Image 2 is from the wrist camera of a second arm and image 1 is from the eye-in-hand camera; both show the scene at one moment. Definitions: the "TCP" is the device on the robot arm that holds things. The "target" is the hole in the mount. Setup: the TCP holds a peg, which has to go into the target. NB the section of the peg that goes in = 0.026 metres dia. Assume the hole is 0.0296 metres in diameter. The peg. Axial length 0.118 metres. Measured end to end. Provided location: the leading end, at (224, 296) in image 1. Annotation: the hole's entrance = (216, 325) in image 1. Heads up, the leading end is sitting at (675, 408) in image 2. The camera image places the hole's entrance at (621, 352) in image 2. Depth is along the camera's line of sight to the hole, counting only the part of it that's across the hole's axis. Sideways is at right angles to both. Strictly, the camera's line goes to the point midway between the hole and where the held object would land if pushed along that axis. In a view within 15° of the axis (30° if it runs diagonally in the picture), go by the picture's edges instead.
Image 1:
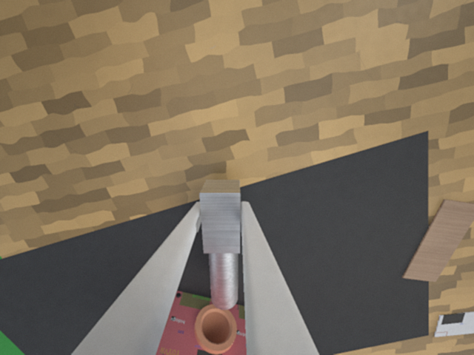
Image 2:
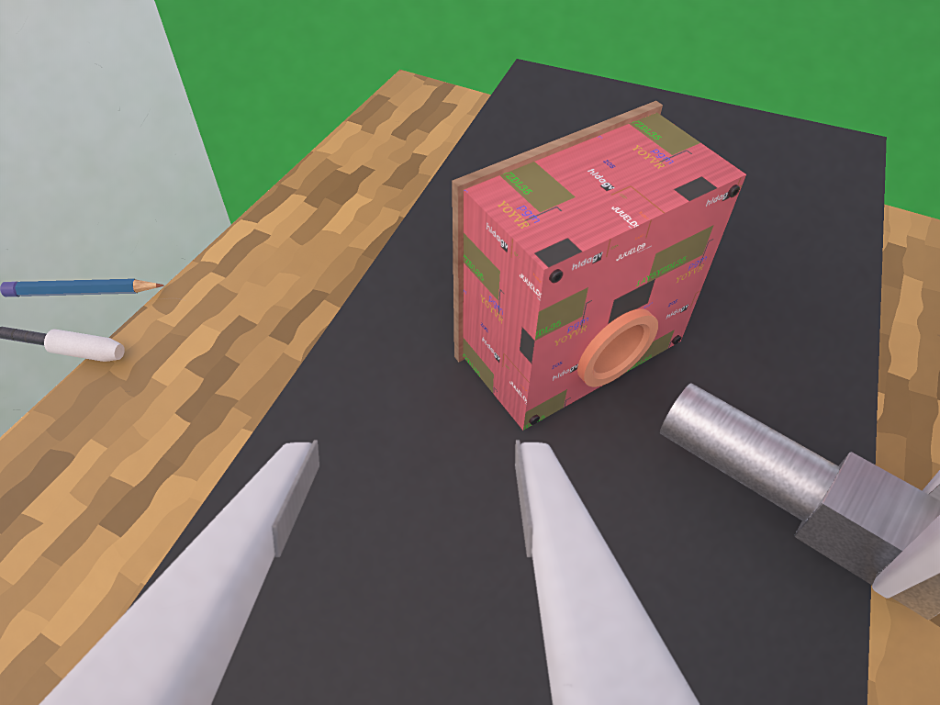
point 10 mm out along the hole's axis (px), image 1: (219, 318)
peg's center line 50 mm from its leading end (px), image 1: (223, 255)
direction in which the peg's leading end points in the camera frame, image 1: [0.00, 0.95, 0.32]
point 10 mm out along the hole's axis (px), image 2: (636, 366)
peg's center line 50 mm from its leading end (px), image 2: (785, 473)
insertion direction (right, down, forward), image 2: [-0.54, -0.66, 0.52]
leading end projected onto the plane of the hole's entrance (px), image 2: (623, 355)
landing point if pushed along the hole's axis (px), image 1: (215, 320)
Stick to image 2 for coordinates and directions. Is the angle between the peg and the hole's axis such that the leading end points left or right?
left
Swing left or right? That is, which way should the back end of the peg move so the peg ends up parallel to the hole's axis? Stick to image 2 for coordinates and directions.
left
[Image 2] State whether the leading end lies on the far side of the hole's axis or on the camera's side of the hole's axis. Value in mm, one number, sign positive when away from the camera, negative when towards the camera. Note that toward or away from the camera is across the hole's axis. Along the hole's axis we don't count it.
4.1
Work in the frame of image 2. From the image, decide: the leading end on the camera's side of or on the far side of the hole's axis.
far side
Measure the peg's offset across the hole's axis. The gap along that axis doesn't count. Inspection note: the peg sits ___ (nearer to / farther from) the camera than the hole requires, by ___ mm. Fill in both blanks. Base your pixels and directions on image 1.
Farther from, 3.0 mm
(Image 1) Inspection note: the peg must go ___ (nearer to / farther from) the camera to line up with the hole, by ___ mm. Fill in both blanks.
Nearer to, 3.0 mm
